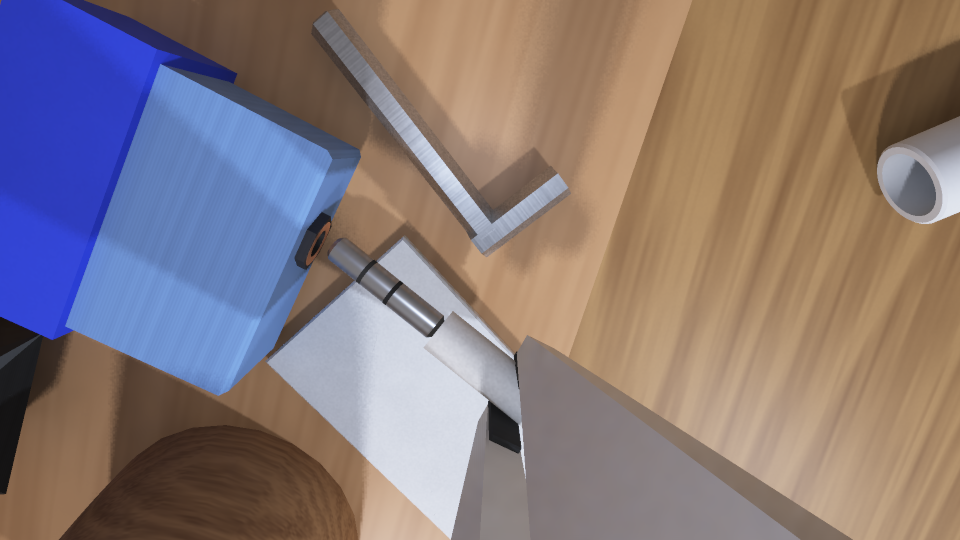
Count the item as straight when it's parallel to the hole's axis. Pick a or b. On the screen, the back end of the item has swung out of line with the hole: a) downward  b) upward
a
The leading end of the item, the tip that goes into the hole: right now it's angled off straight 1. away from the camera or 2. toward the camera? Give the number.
1
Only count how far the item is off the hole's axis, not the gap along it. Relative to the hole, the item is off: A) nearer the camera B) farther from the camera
A
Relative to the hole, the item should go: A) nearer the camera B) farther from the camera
B
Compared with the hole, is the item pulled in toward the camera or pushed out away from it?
Pulled in
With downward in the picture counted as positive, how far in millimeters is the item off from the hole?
-1.2 mm
